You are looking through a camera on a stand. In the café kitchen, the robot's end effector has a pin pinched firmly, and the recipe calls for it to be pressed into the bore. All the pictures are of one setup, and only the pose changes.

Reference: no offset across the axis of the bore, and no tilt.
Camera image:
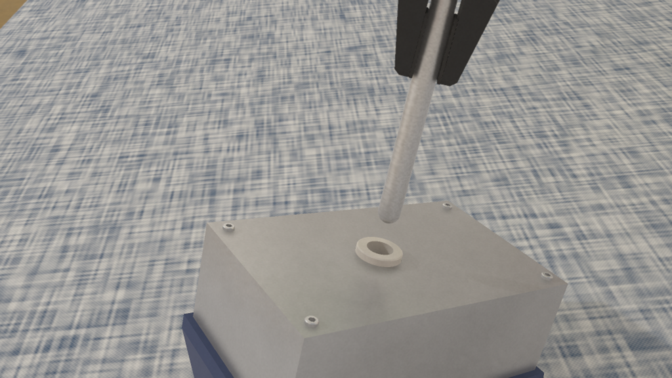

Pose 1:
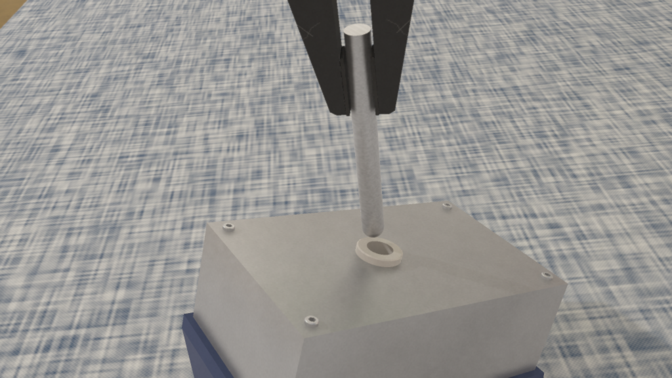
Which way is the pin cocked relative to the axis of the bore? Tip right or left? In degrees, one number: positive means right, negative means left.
14
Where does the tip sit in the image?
(373, 234)
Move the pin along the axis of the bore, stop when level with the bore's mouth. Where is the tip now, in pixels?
(372, 240)
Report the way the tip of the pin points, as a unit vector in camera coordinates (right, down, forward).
[0.09, 0.79, 0.61]

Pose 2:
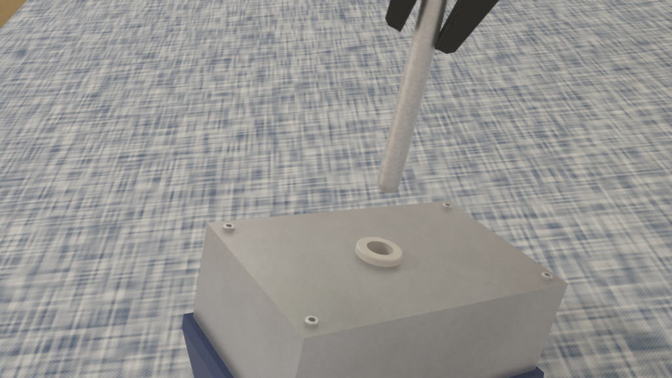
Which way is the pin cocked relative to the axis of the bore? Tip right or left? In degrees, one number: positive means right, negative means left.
0
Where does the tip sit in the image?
(385, 191)
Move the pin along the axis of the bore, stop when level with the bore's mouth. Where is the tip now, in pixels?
(371, 248)
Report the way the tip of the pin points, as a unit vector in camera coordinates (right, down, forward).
[-0.20, 0.90, 0.39]

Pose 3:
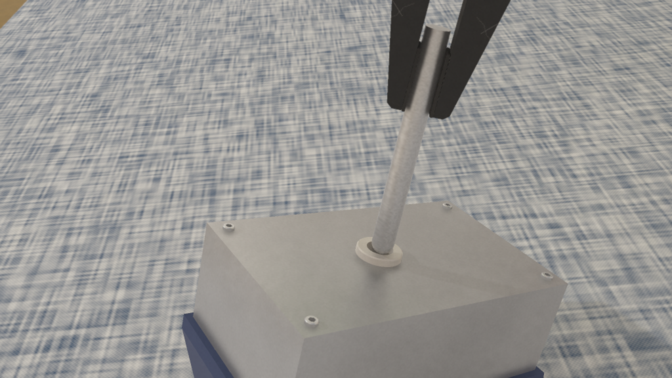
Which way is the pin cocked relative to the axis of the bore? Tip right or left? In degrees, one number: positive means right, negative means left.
0
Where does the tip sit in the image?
(380, 252)
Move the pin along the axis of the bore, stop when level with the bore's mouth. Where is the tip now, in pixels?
(380, 253)
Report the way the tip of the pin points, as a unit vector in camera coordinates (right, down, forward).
[-0.20, 0.90, 0.40]

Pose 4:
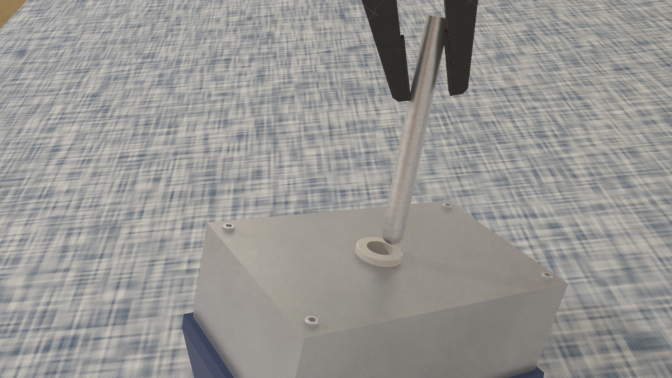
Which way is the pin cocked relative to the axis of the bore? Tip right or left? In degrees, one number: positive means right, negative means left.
3
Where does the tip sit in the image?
(390, 243)
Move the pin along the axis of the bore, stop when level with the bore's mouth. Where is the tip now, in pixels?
(389, 249)
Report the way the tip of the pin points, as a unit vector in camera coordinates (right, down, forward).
[-0.18, 0.97, 0.18]

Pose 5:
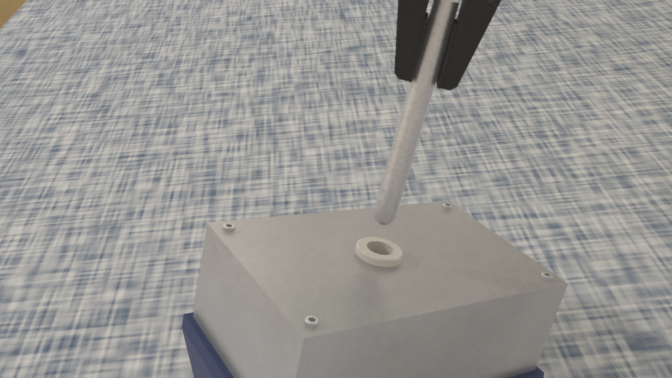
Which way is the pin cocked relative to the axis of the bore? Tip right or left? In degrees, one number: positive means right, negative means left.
-2
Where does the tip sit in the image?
(381, 223)
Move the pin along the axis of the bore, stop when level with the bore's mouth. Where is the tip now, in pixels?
(376, 244)
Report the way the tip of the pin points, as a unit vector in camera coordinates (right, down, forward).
[-0.23, 0.89, 0.39]

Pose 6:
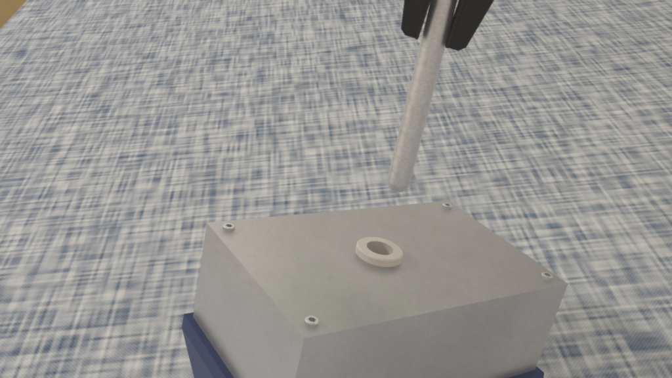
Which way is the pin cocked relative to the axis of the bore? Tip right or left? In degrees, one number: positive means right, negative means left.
0
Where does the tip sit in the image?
(396, 191)
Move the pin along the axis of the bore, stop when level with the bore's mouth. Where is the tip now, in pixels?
(381, 246)
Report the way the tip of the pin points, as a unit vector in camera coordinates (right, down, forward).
[-0.19, 0.91, 0.38]

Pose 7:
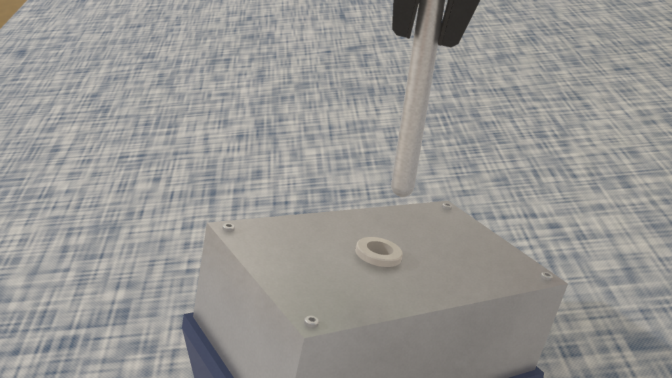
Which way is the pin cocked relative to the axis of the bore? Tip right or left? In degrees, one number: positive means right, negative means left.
5
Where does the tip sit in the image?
(401, 196)
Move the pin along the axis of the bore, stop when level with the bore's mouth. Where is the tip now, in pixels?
(385, 253)
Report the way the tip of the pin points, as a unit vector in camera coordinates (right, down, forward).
[-0.12, 0.95, 0.29]
